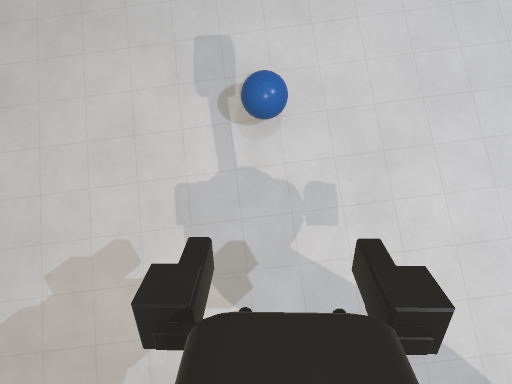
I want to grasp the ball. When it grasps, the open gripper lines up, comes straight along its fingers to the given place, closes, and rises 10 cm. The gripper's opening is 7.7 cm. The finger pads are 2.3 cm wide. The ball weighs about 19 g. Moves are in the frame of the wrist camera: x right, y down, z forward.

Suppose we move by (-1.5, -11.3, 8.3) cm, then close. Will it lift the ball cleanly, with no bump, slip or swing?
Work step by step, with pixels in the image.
Open fingertips: (209, 96) and (302, 95)
Their height above the table: 2.2 cm
Way in: clear.
The fingers overlap it by 1.7 cm from their tips.
Width at the pads: 3.8 cm
Once gripped, the pads press on it about 15° from head-on.
Weight: about 19 g
Center of mass: (264, 95)
The pads can hold that.
Answer: Yes

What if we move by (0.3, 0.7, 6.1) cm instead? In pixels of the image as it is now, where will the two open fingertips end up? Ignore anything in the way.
(228, 245) and (330, 246)

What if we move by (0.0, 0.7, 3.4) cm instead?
(220, 252) and (336, 253)

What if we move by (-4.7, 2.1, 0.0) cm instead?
(129, 290) and (268, 292)

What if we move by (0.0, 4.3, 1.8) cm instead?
(217, 317) and (343, 319)

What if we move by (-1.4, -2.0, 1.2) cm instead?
(192, 215) and (323, 216)

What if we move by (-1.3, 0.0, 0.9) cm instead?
(192, 249) and (325, 251)

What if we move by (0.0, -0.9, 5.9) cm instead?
(224, 224) and (327, 225)

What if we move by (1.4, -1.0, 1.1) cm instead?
(239, 232) and (370, 233)
